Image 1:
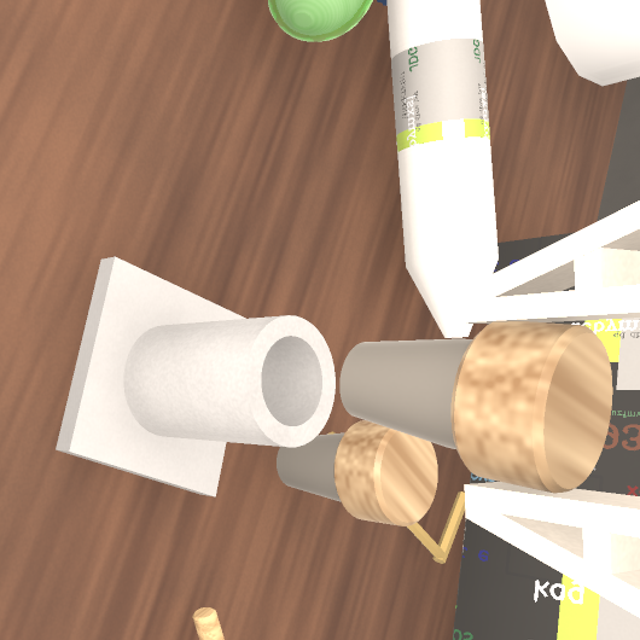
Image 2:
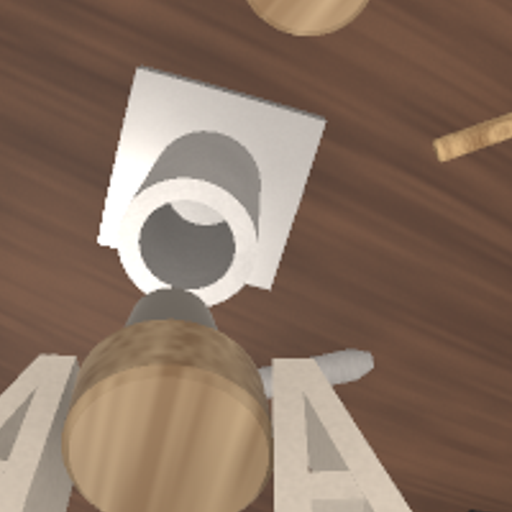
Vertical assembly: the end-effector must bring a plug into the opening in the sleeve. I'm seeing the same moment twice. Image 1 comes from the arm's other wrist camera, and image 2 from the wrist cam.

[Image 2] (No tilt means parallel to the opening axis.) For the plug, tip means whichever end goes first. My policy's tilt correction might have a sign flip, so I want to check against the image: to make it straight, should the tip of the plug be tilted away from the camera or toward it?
The tip should be tilted toward the camera.

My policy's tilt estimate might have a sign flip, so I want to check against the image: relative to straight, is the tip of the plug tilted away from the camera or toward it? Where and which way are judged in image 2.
The tip is tilted away from the camera.

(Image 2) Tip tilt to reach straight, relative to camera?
6° toward the camera.

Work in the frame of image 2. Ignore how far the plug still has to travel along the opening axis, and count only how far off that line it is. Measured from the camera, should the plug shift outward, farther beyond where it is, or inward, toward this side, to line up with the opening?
Inward

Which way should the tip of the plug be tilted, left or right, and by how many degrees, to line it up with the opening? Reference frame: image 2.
Right, 6 degrees

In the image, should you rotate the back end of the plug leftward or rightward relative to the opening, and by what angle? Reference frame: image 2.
Leftward, 6°
